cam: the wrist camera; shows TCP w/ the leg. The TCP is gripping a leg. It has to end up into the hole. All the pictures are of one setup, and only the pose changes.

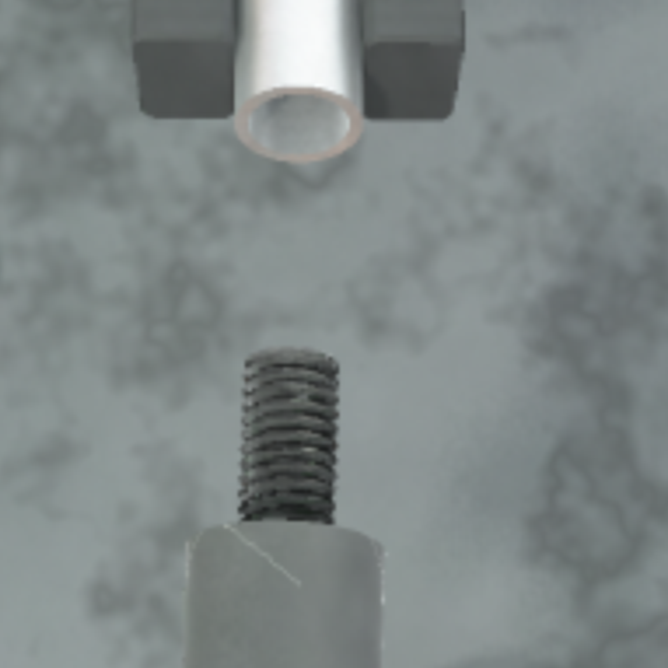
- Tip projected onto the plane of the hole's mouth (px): [288, 106]
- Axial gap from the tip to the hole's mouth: 28.7 mm

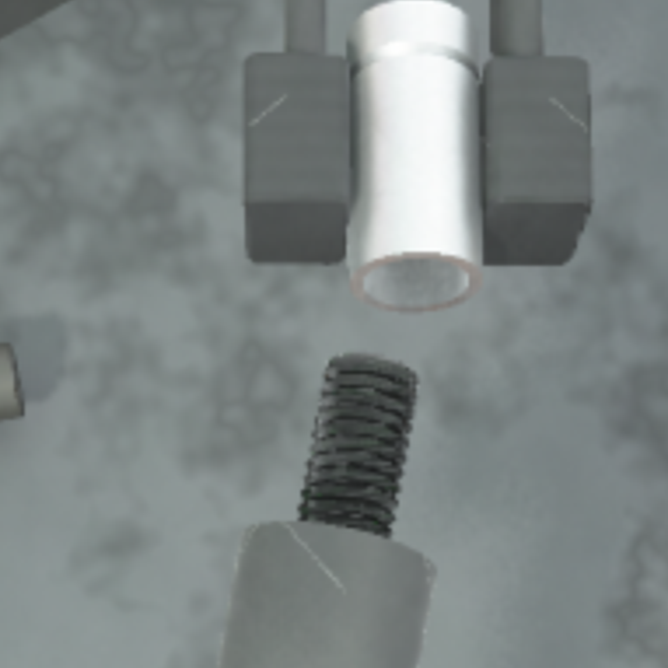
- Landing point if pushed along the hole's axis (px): [371, 284]
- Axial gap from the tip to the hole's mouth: 9.3 mm

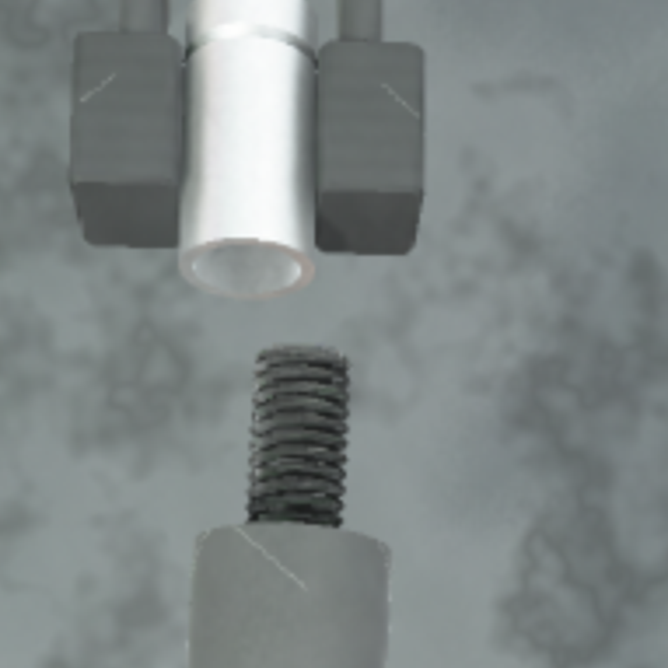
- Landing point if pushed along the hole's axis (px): [304, 273]
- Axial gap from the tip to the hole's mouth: 9.1 mm

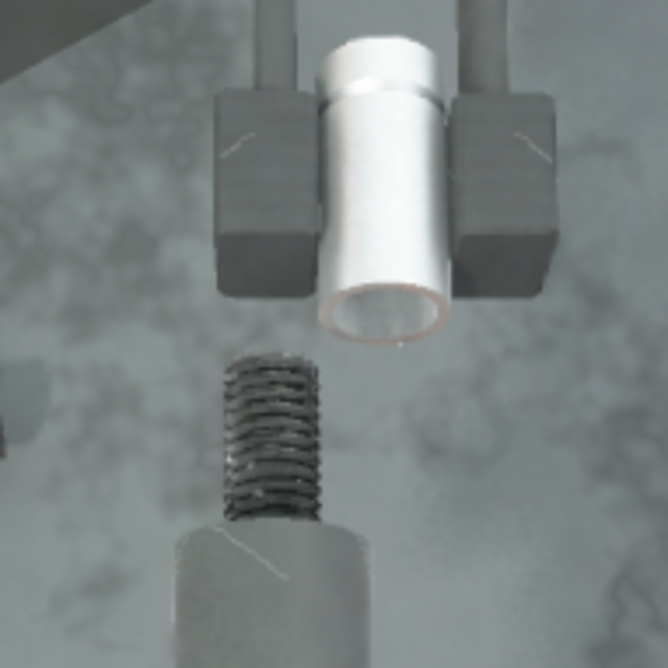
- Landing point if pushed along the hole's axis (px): [271, 319]
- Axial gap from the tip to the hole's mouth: 5.5 mm

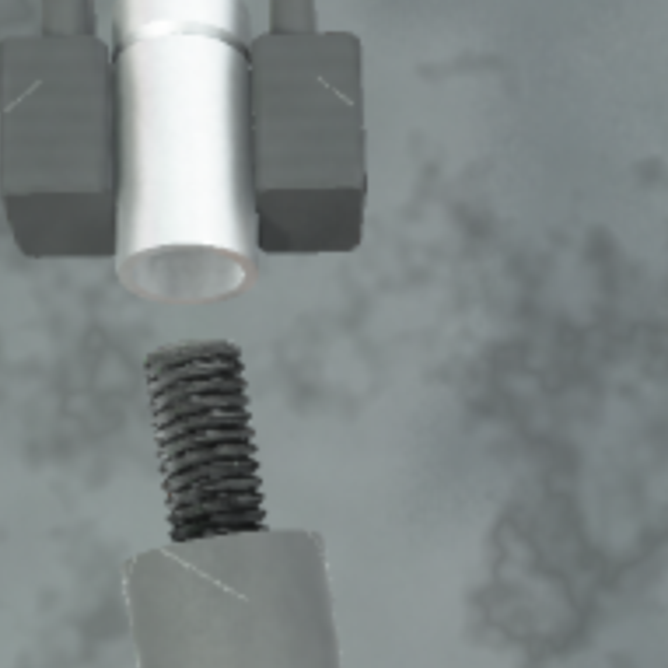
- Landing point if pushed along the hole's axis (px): [189, 275]
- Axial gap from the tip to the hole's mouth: 7.9 mm
